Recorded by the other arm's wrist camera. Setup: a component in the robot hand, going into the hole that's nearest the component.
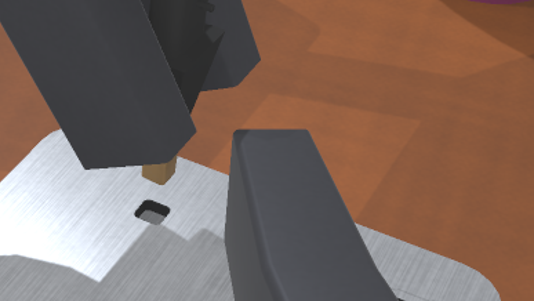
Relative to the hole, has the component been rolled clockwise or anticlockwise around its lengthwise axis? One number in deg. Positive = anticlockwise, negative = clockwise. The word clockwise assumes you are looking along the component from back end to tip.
-1.8
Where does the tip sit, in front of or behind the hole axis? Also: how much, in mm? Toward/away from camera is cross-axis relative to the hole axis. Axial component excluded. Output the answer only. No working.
In front, 4 mm
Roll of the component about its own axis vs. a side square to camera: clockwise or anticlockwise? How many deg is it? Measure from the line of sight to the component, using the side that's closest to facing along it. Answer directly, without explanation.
Clockwise, 25.2 degrees
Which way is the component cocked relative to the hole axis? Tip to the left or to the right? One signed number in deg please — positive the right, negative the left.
-2.4
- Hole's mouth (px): (152, 212)
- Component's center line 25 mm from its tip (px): (176, 28)
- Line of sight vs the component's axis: 48.0 degrees
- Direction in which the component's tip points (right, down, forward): [-0.05, 0.70, 0.71]
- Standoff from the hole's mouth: 11 mm
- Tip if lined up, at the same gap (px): (155, 155)
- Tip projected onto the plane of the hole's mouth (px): (154, 230)
